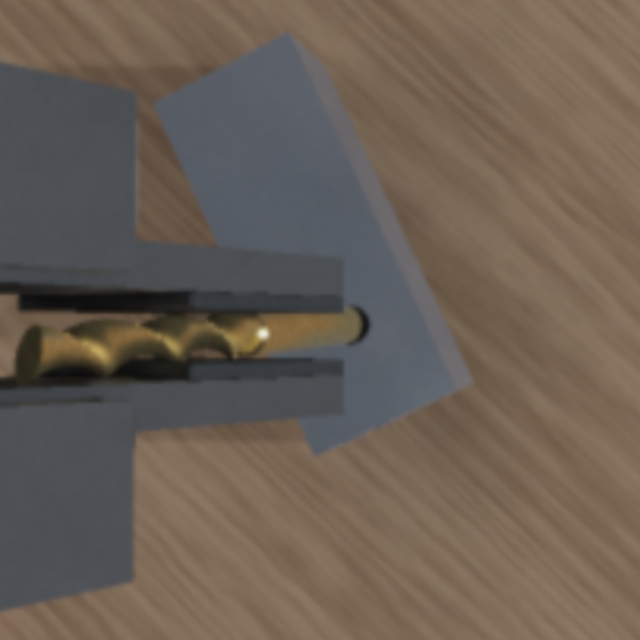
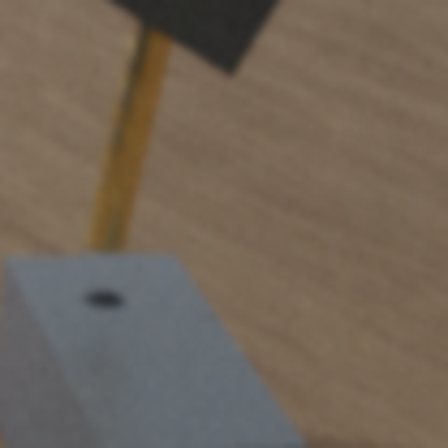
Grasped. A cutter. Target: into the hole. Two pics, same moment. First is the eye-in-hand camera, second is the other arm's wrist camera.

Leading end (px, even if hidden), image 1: [344, 324]
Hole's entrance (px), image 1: [350, 324]
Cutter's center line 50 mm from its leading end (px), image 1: [158, 342]
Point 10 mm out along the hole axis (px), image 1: [334, 324]
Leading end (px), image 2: [104, 246]
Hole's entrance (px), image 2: [105, 299]
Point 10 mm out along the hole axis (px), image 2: [111, 221]
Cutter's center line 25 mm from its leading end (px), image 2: [150, 46]
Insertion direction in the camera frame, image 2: [-0.08, 0.94, 0.32]
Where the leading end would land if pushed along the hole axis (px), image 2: [99, 298]
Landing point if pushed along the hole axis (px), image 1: [355, 324]
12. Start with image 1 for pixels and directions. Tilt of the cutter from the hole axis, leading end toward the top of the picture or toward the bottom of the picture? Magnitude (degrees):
Up, 2 degrees
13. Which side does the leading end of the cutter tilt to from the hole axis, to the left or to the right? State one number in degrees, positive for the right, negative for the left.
7
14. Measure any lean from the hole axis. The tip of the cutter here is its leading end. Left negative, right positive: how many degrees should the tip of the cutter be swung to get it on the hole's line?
-7°
